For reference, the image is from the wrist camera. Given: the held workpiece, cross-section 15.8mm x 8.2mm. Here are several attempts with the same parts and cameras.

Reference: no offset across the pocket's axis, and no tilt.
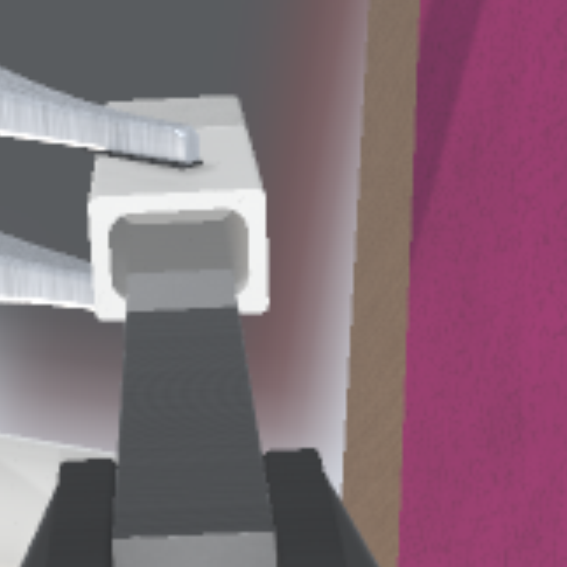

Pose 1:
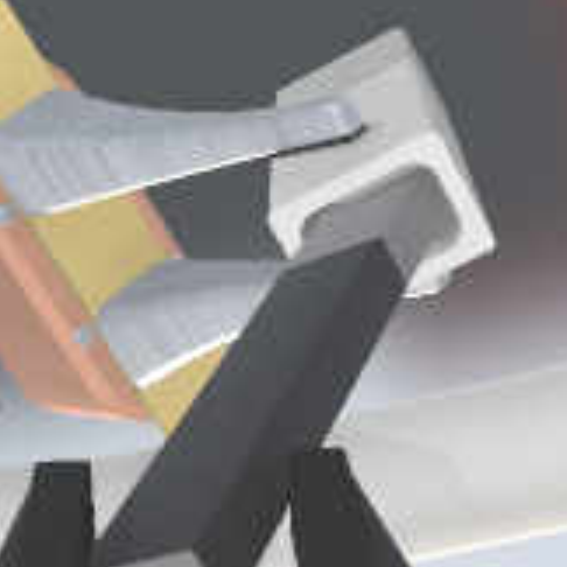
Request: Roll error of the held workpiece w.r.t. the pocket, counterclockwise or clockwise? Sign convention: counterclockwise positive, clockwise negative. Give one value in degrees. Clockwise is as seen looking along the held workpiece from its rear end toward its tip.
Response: 0

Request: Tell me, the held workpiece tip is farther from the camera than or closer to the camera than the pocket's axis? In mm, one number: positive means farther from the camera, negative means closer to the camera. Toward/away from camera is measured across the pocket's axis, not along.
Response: -6

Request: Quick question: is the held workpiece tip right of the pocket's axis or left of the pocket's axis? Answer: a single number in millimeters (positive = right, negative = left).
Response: 0

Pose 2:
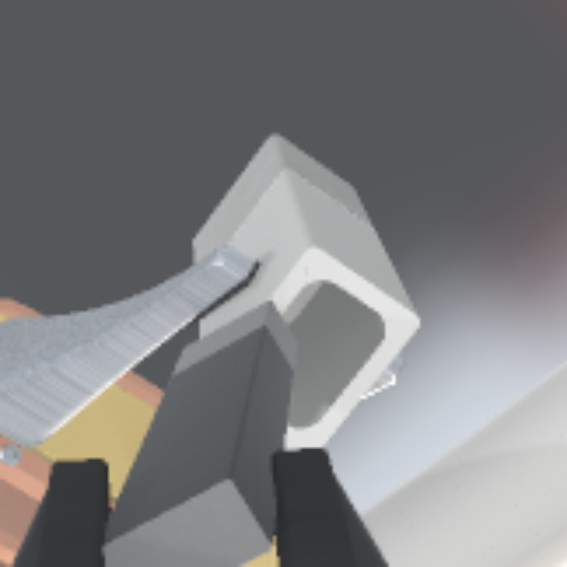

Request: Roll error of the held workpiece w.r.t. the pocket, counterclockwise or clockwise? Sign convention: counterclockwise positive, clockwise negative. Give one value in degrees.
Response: -23

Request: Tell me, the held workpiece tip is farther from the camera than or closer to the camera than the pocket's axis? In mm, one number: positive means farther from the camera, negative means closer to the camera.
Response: -4

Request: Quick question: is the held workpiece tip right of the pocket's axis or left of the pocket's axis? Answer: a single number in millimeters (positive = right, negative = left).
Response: -10

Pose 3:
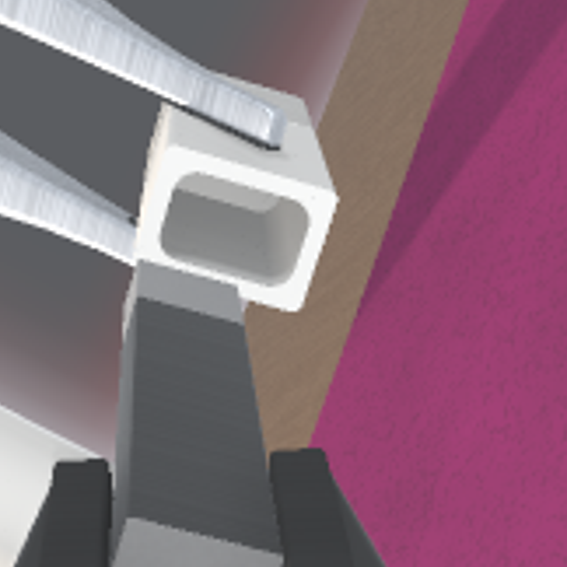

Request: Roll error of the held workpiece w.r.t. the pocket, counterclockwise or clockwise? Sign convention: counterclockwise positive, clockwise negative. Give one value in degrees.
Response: 0

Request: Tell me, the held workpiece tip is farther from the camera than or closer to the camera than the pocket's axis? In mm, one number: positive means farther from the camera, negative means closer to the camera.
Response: 5

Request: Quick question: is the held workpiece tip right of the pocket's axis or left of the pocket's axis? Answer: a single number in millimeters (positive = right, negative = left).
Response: -8

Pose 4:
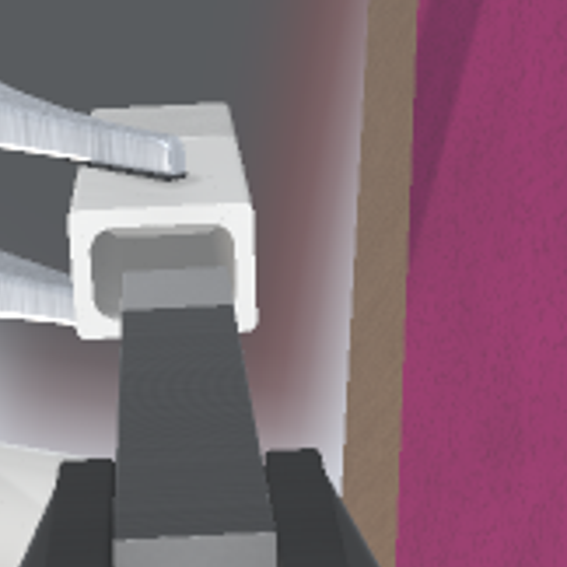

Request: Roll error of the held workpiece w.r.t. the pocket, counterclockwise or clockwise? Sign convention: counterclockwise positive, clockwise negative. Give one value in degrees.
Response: 0

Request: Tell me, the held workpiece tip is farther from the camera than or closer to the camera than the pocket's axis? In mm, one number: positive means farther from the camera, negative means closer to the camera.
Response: 0

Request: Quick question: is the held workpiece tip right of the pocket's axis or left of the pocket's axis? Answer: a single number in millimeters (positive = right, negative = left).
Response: 2

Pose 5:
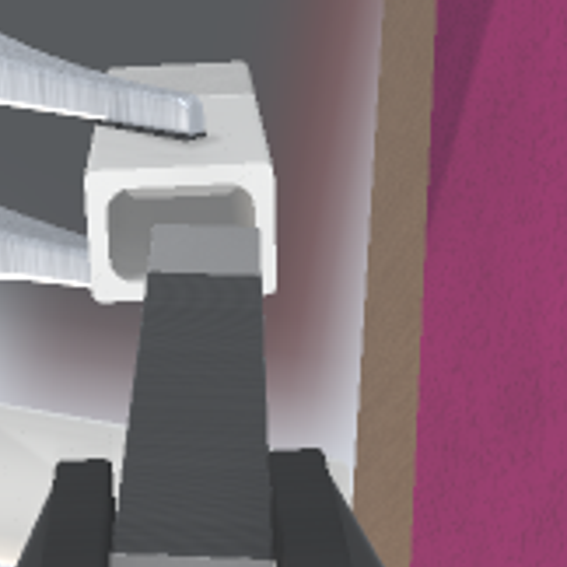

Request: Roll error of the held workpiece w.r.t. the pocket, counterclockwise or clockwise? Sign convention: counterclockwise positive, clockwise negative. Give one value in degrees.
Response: -4

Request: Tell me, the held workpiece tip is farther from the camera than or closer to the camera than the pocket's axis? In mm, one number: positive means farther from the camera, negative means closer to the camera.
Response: 0

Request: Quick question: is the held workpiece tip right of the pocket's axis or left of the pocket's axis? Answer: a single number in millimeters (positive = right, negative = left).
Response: 4

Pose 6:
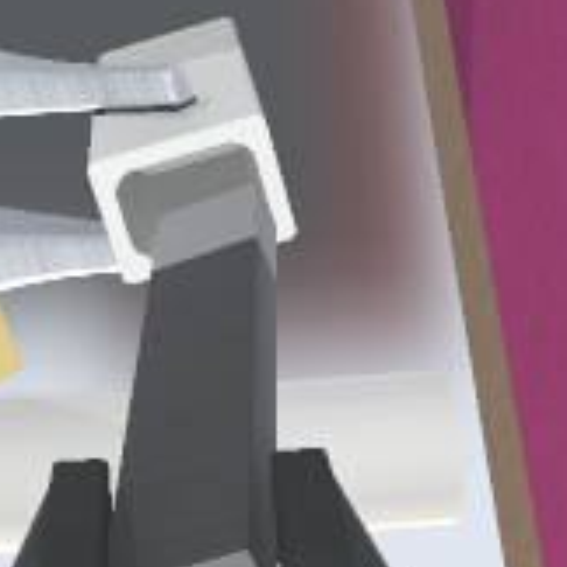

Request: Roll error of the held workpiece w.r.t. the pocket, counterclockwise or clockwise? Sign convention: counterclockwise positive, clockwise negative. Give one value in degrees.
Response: 6

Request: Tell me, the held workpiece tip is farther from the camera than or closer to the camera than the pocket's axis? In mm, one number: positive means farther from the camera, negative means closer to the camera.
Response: -2

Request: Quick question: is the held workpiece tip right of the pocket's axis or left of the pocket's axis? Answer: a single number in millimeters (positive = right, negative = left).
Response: 3

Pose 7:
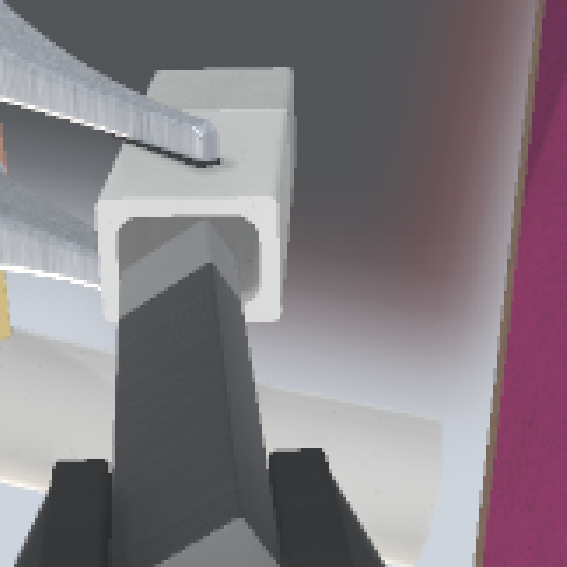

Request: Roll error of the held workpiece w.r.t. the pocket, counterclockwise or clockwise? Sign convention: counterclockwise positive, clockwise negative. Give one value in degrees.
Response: 31

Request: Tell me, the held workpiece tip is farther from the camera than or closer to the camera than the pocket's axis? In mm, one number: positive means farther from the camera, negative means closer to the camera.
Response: -5

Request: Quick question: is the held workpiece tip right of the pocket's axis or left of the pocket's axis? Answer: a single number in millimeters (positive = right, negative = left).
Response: -1
